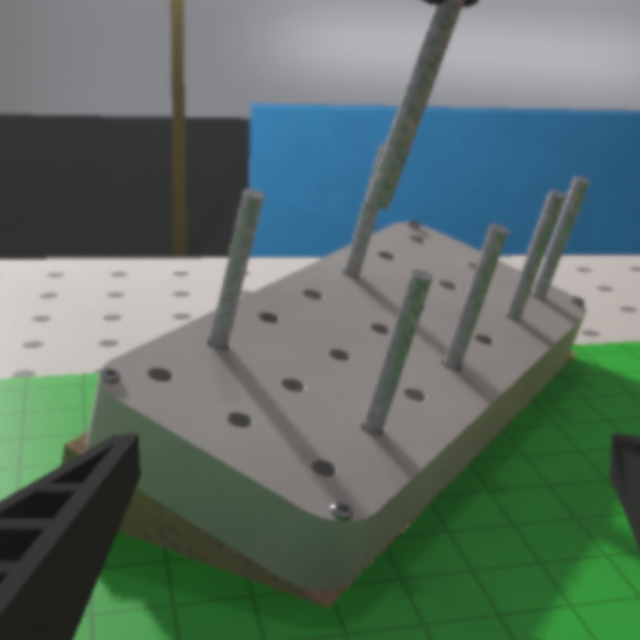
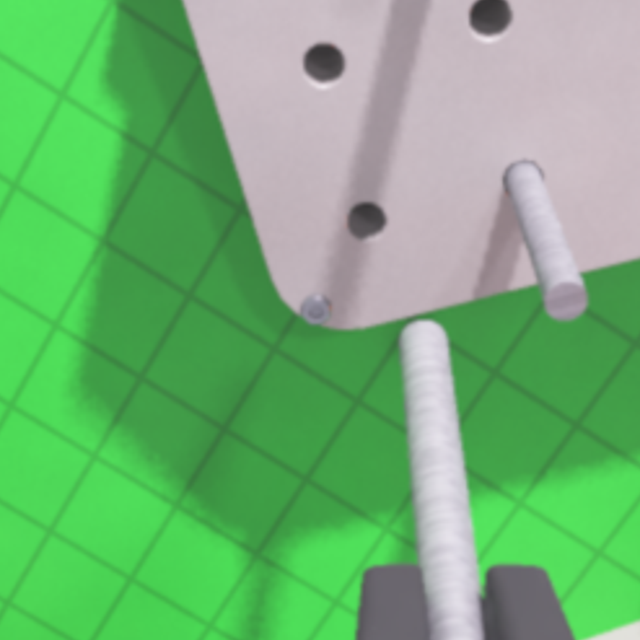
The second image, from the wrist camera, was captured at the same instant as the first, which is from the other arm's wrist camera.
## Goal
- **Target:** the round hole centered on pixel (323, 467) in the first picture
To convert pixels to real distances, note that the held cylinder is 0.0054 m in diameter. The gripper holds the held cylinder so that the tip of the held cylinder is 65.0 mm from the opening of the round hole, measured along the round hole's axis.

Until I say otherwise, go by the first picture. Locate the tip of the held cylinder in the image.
(378,202)
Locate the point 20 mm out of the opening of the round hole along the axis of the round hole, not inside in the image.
(344,398)
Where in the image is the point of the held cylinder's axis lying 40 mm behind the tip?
(438,33)
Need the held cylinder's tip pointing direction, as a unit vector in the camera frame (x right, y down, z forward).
[-0.31, 0.83, 0.46]
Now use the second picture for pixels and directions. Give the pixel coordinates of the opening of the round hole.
(366,221)
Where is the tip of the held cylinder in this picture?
(422,341)
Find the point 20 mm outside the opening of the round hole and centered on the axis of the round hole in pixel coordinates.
(370,271)
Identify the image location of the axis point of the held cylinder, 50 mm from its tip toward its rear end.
(454,632)
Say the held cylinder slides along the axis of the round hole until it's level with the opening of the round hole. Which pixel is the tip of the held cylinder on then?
(397,157)
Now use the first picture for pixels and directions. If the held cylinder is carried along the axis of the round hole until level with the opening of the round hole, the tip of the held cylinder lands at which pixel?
(309,439)
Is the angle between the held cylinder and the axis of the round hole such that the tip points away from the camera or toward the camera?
away
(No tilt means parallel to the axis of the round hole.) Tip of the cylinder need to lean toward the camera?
Yes
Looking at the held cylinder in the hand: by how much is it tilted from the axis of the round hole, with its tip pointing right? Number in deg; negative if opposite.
-3
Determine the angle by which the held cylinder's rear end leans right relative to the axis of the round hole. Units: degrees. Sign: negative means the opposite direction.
3
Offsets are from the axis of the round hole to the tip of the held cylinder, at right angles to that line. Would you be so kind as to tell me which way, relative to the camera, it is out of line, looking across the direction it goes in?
Away from the camera
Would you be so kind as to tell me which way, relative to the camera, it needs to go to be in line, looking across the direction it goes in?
Toward the camera
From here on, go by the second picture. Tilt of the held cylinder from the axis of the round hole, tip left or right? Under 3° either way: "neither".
neither
